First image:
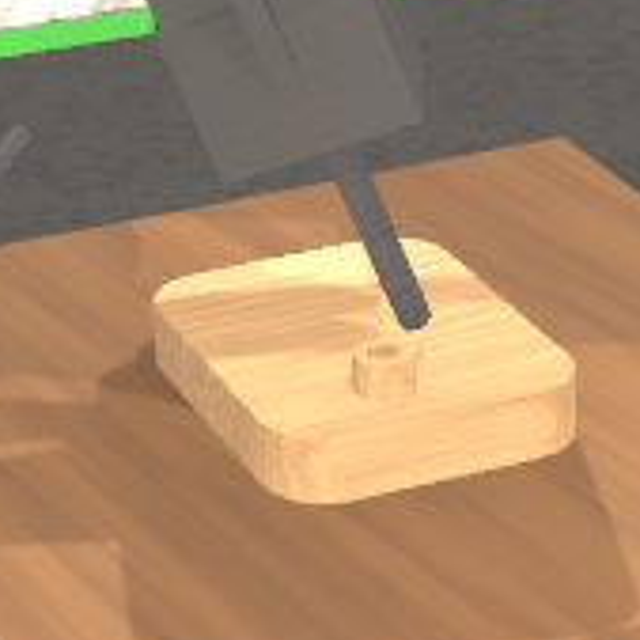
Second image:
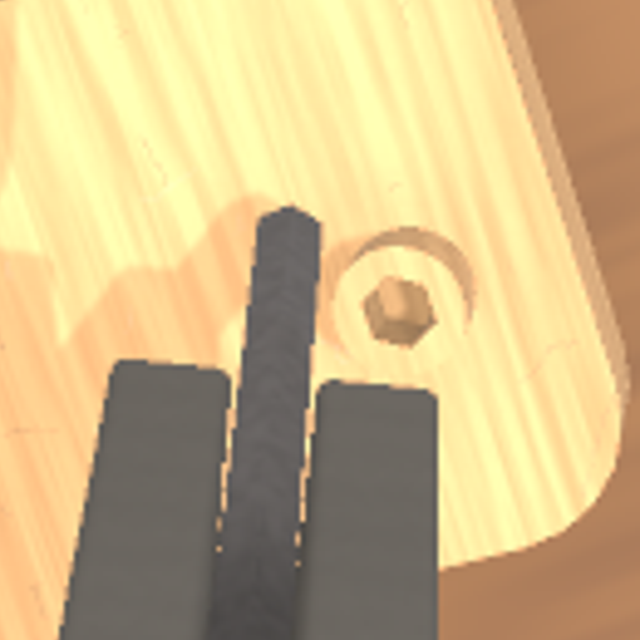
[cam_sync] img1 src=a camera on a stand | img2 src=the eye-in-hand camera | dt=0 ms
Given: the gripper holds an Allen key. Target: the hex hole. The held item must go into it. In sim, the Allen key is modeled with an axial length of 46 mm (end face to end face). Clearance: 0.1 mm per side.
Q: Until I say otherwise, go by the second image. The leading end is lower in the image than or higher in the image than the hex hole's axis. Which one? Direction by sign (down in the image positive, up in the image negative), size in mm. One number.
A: -4.8

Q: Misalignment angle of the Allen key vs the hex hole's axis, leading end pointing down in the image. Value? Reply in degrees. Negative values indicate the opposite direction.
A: -19

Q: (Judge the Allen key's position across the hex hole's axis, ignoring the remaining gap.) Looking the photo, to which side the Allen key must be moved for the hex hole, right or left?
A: Right

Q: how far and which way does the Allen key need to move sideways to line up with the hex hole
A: 6.7 mm right

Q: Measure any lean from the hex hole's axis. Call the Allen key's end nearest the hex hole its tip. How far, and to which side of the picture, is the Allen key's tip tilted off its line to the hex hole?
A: 7° to the left
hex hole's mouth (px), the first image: (384, 351)
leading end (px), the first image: (416, 322)
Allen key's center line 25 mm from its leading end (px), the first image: (348, 167)
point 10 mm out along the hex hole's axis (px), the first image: (381, 280)
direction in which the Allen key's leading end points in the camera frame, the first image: [0.37, 0.76, 0.54]
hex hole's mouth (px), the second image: (398, 311)
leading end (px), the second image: (289, 233)
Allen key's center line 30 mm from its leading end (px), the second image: (257, 552)
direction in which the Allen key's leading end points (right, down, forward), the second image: [0.08, -0.52, 0.85]
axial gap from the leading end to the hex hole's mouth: 0.8 mm
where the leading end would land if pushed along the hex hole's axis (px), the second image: (291, 230)
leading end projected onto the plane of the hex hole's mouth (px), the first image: (416, 327)

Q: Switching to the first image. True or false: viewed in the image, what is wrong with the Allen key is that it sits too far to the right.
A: True

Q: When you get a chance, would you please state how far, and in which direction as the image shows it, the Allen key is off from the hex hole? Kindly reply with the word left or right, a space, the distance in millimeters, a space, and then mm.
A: right 4.3 mm
